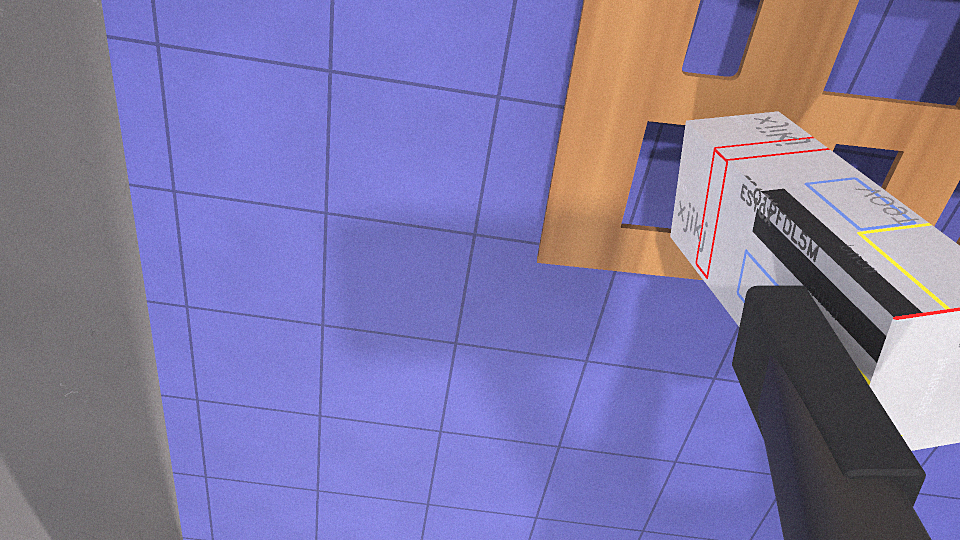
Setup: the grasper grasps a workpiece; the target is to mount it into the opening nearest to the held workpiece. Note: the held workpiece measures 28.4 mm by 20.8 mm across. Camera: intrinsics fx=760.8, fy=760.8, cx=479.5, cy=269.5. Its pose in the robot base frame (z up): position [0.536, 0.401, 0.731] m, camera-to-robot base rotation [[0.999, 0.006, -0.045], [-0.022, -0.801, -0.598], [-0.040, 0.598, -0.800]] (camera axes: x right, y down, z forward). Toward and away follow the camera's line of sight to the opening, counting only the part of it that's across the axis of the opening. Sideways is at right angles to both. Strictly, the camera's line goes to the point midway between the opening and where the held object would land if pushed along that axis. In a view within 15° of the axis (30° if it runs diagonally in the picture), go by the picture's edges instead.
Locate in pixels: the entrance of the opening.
(678, 181)
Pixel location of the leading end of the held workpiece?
(721, 175)
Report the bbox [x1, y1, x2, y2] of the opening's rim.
[620, 121, 741, 236]
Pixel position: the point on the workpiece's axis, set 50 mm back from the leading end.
(853, 307)
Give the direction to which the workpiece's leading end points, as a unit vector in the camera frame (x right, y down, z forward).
[-0.18, -0.54, 0.82]
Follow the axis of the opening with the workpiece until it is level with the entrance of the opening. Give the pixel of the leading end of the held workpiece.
(710, 151)
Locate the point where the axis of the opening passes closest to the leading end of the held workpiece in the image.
(686, 207)
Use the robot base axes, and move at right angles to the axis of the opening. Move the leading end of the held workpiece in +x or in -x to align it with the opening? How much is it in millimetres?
-x, 6 mm
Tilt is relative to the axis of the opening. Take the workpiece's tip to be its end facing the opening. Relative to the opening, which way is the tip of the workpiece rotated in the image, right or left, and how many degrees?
Left, 13 degrees
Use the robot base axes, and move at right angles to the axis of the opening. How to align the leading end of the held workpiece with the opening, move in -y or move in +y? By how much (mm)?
-y, 8 mm
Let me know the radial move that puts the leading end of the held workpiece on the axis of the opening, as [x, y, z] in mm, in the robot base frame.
[-6.4, -8.3, 0.0]
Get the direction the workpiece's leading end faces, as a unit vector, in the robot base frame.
[-0.22, -0.05, -0.97]
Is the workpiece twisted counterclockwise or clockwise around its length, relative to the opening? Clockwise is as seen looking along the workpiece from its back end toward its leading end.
Counterclockwise
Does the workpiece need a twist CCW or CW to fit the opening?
It needs a 7° twist CW.
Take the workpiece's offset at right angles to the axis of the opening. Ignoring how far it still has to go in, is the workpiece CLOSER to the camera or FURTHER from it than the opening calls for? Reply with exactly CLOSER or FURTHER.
CLOSER
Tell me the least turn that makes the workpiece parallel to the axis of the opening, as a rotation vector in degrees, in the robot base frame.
[3, -13, 0]
